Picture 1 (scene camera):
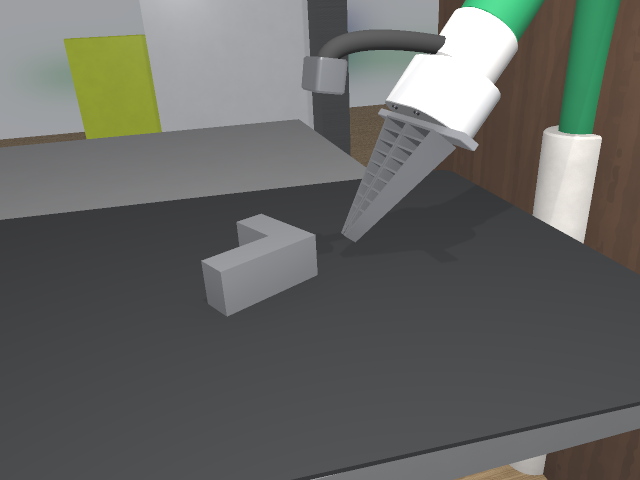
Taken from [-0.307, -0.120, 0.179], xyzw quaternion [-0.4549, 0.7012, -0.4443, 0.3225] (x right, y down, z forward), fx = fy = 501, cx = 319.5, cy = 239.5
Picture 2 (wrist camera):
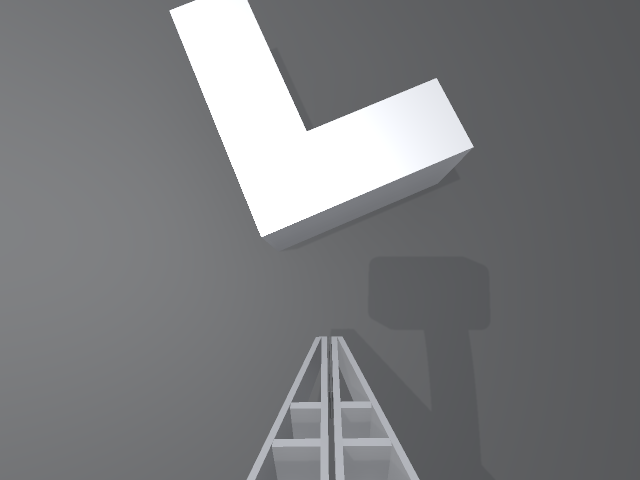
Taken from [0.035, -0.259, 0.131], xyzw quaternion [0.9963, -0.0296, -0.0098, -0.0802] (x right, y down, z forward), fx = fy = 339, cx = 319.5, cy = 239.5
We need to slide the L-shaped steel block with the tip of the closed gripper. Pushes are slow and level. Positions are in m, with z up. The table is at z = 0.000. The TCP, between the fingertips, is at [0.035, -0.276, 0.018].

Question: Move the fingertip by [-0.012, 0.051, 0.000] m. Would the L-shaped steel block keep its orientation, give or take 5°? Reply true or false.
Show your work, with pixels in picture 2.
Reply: The push goes from [329, 349] to [286, 197].
In picture 2, it goes mostly up.
The center of mass is at [301, 139].
The push's line passes left of the center of mass.
Pushing up, left of the center of mass, turns it clockwise.
Answer: false
